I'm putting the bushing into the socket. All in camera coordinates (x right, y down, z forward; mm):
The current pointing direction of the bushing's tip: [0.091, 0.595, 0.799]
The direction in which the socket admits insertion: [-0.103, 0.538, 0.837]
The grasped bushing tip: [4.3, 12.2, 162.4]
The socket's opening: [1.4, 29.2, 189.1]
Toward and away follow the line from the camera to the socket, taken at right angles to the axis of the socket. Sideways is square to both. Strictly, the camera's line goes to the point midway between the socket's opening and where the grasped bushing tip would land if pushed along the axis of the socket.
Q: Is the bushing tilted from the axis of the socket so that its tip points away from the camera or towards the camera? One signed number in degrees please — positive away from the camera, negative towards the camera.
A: -1
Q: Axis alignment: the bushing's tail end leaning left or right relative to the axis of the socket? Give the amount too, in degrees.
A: 12° left
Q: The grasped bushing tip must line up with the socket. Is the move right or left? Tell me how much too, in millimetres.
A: 0.4 mm right
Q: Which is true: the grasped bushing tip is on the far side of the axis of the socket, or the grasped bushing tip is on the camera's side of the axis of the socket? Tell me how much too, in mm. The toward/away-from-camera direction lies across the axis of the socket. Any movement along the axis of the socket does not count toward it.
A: 0.3 mm to the camera's side
